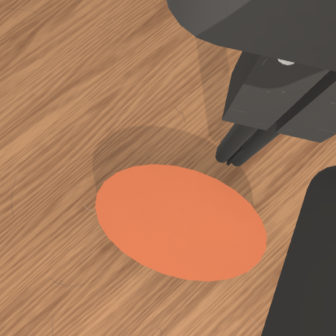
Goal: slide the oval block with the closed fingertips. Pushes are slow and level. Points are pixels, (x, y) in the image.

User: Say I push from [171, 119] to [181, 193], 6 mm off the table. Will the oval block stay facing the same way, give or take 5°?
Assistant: Yes.
